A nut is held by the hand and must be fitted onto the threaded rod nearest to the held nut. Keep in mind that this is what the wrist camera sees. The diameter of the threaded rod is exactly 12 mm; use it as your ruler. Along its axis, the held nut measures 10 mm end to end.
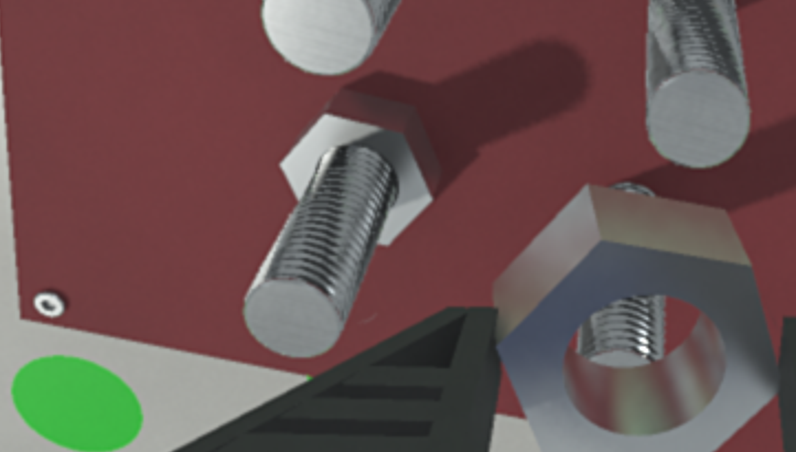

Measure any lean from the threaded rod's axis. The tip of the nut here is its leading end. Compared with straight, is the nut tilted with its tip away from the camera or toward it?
It's tilted with its tip away from the camera.
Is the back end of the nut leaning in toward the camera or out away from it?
toward
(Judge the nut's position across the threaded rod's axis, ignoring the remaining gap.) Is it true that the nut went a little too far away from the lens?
No
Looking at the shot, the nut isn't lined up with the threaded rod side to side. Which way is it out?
Left
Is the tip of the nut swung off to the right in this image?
No.
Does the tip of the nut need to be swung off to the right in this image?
Yes.
